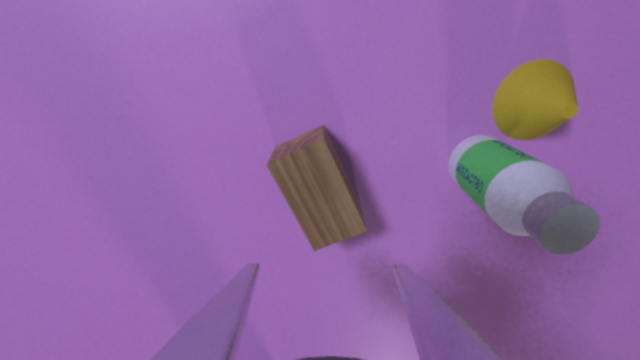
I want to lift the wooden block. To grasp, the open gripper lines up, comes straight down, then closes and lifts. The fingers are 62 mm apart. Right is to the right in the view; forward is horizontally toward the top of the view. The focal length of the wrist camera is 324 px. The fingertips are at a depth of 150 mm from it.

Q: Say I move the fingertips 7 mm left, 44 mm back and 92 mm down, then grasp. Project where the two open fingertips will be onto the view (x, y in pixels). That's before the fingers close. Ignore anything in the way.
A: (275, 240) and (355, 240)

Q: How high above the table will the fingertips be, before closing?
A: 24 mm

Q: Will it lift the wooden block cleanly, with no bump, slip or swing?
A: No.

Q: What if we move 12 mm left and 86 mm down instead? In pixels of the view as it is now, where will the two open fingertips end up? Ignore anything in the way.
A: (264, 191) and (352, 192)

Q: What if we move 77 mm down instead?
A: (280, 196) and (370, 197)
